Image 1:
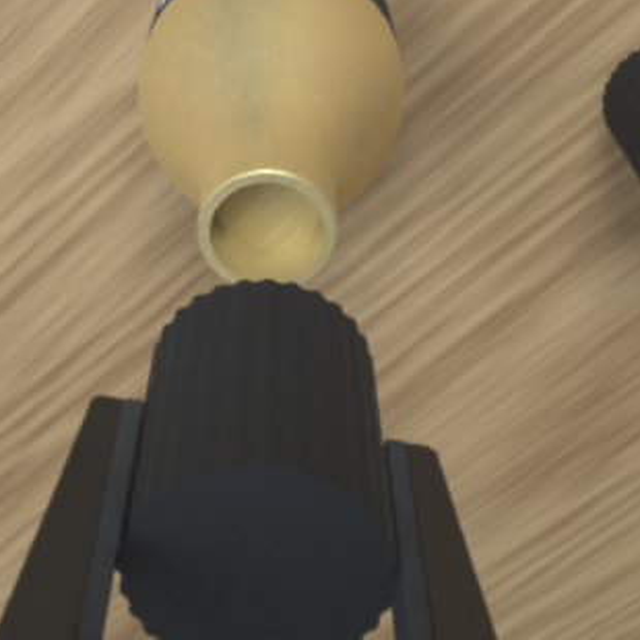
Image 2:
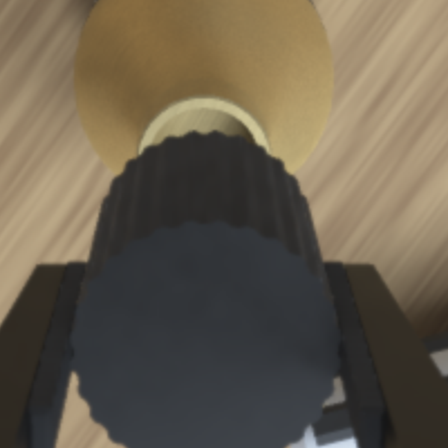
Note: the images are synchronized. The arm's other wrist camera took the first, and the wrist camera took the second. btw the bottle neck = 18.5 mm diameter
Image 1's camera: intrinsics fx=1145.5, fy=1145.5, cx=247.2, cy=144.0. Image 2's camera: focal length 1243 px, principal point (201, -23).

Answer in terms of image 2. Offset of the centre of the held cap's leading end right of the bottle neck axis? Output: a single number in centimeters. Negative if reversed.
0.00
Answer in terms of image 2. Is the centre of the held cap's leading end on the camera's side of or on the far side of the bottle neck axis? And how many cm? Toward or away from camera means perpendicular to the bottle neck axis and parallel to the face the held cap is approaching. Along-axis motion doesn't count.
0.08 cm to the camera's side
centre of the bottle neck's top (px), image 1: (267, 234)
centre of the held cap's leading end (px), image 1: (262, 373)
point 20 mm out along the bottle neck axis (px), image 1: (265, 319)
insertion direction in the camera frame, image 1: [0.03, -0.42, 0.91]
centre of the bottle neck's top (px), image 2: (204, 162)
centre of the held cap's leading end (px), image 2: (204, 234)
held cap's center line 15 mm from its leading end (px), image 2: (205, 288)
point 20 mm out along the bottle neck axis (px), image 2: (204, 213)
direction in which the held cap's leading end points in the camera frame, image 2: [0.00, -0.15, 0.99]
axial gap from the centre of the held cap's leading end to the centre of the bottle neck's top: 2.92 cm
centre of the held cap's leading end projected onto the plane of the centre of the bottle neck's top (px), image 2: (204, 156)
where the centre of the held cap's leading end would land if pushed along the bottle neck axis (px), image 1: (265, 239)
